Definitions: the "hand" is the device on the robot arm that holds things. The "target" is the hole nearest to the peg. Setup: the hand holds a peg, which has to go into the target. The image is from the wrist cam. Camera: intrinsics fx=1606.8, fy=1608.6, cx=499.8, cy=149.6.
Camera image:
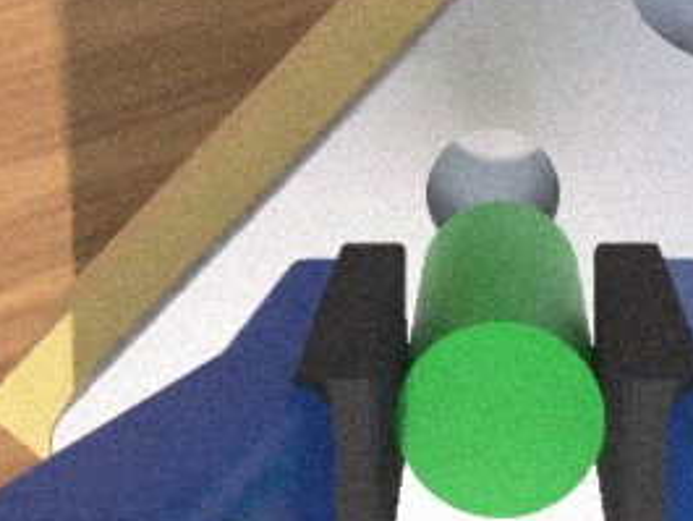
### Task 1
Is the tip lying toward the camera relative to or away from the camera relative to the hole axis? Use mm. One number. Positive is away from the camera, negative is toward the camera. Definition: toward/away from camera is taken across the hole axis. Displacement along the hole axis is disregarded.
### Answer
0.0
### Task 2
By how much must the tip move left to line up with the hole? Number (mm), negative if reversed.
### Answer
0.0
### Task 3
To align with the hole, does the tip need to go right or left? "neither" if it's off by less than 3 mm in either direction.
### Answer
neither
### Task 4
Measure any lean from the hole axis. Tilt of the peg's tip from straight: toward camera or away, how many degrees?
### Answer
Away, 2°
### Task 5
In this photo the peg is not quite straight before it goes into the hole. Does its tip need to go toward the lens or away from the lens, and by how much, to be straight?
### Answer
Toward the lens, 2°
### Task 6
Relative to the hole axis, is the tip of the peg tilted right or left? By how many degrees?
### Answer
Right, 1°
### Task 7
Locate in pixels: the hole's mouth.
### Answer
(493, 194)
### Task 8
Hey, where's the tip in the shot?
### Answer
(500, 277)
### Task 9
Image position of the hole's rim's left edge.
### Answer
(426, 200)
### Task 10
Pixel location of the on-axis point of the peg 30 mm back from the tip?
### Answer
(500, 385)
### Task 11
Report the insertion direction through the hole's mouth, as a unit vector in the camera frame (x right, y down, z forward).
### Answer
[-0.03, -0.23, 0.97]
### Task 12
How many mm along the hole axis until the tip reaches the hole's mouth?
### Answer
30.9 mm
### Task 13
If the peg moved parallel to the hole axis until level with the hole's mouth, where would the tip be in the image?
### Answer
(493, 194)
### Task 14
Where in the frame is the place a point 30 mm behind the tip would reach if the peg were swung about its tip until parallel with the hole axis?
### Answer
(510, 397)
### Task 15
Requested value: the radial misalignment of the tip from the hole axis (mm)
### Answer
0.0 mm
